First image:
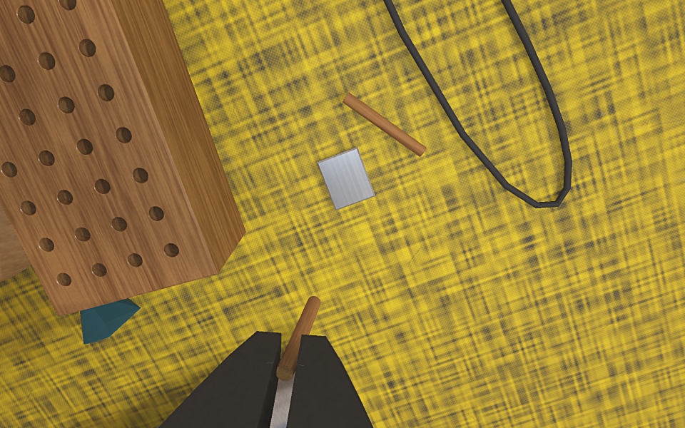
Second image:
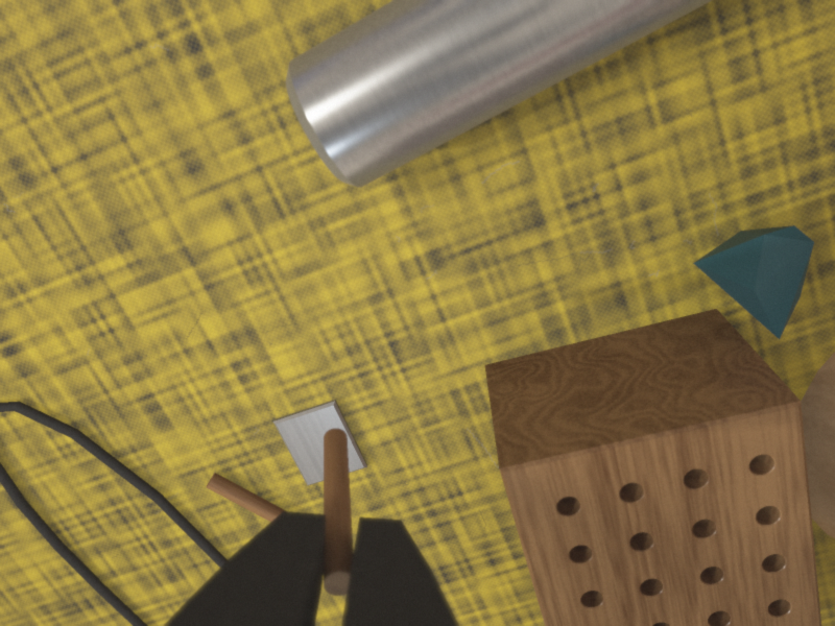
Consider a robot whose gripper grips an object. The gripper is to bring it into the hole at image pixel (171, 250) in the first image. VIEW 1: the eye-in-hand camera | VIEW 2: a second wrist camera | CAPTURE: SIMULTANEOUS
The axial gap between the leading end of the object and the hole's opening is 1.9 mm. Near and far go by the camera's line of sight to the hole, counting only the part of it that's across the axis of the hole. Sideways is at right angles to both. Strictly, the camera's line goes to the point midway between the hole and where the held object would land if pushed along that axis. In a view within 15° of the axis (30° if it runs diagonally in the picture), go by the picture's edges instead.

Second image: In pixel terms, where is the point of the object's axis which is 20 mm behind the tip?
[337, 513]
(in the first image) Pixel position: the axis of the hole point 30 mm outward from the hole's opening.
[120, 298]
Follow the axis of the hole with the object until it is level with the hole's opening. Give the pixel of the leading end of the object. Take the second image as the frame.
[336, 432]
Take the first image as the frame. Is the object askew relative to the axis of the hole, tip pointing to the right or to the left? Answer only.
right
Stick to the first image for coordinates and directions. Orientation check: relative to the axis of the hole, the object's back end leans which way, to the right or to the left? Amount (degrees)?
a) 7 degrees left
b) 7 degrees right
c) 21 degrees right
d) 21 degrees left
a
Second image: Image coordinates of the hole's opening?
[568, 506]
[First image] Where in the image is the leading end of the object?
[314, 302]
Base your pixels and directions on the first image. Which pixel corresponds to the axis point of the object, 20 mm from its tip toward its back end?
[298, 338]
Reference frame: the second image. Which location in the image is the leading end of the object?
[335, 438]
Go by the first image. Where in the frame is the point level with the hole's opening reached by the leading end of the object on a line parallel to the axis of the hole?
[314, 299]
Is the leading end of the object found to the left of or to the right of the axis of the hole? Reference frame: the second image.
left
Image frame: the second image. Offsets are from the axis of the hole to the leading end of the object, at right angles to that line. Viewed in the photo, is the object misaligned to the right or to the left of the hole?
Left
